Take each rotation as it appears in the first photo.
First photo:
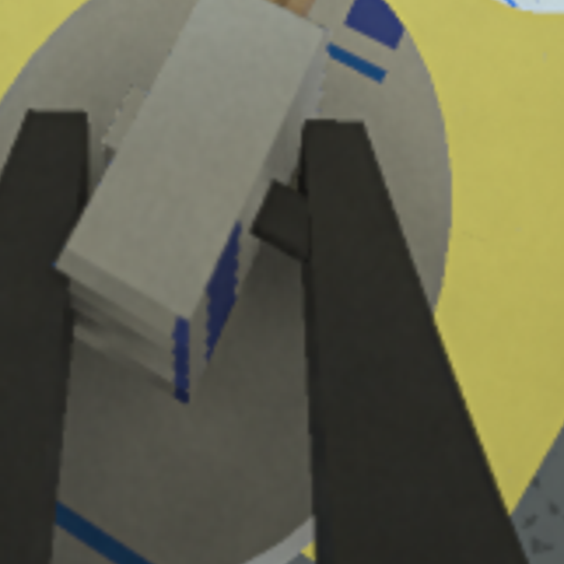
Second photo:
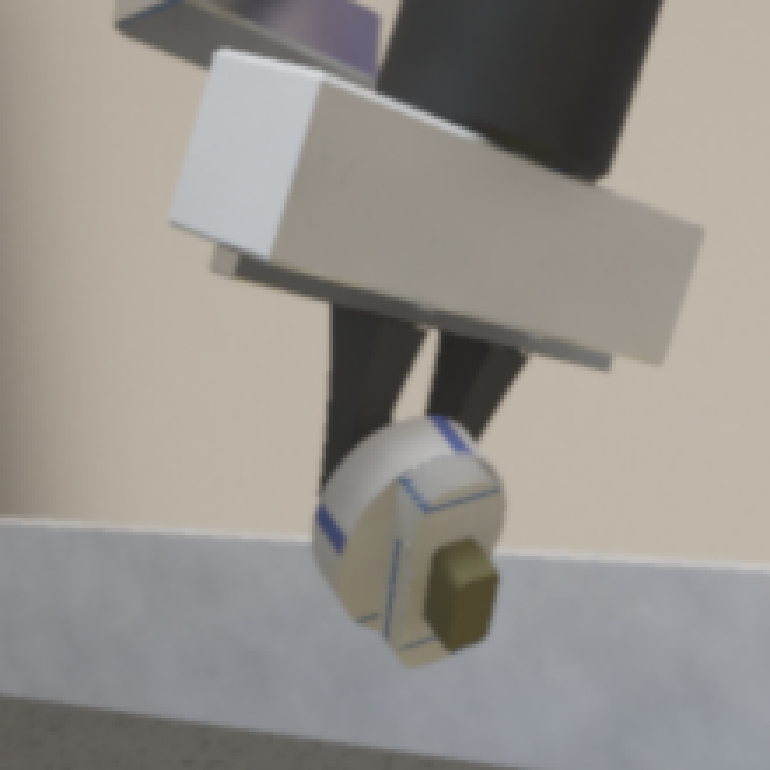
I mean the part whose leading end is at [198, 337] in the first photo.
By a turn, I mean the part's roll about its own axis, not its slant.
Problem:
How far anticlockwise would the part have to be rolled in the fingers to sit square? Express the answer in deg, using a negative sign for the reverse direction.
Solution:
26
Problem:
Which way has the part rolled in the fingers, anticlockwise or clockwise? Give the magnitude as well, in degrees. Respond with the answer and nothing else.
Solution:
Clockwise, 26°
